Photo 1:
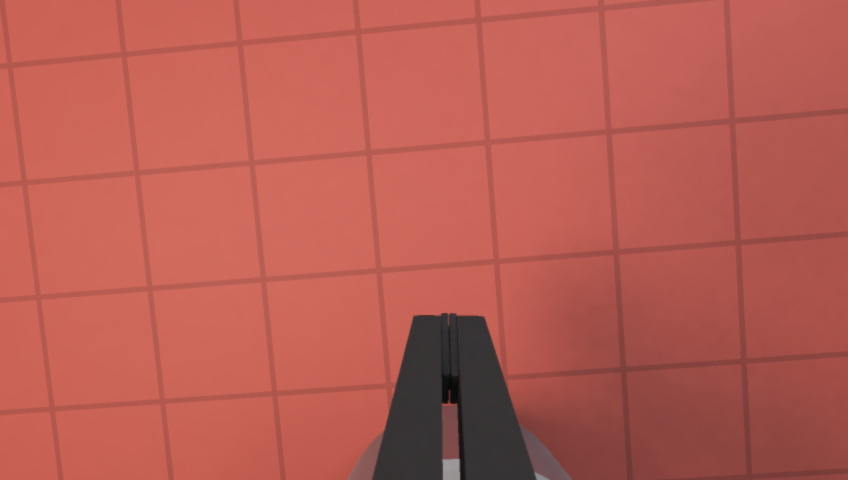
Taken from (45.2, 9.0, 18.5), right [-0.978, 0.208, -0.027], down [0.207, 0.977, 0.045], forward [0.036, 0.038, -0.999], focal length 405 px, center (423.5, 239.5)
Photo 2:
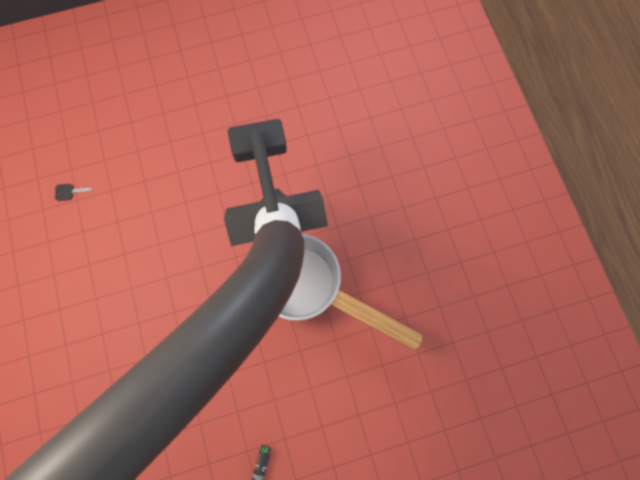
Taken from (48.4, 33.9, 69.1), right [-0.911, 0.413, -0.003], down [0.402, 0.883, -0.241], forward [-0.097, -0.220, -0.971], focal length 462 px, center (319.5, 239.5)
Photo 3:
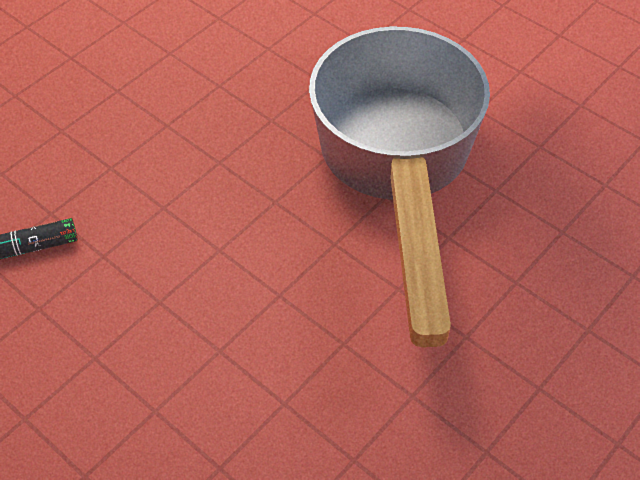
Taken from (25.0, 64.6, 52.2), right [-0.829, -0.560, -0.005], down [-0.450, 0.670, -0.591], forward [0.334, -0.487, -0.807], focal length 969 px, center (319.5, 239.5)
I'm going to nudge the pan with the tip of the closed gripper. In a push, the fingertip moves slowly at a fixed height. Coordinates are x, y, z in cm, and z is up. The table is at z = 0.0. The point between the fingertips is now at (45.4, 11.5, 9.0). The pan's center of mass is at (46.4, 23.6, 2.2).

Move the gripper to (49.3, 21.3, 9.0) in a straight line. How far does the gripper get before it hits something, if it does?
All the way
